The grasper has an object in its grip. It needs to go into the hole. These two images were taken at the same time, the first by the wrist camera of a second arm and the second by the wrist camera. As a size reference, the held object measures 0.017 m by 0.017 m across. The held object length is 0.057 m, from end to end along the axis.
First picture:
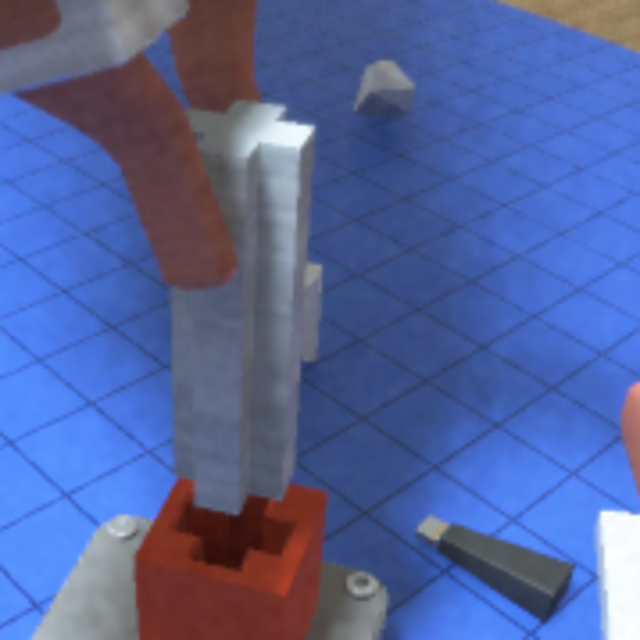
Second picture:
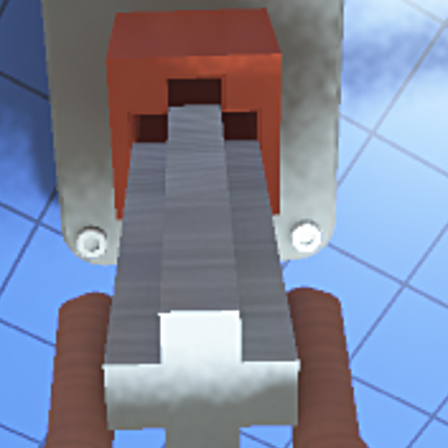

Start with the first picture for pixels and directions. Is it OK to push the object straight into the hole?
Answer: Yes. It's lined up and straight, so guide it straight in.
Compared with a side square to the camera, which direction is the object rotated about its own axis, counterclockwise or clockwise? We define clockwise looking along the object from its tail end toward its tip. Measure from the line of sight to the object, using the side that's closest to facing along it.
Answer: clockwise
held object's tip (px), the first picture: (234, 474)
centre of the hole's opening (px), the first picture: (233, 523)
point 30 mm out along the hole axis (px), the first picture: (236, 372)
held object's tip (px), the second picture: (196, 166)
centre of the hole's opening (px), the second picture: (195, 140)
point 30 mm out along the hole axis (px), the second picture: (199, 223)
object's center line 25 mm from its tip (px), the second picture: (198, 243)
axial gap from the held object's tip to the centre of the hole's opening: 10 mm
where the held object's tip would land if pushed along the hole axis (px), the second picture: (194, 140)
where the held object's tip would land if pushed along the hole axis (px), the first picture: (233, 523)
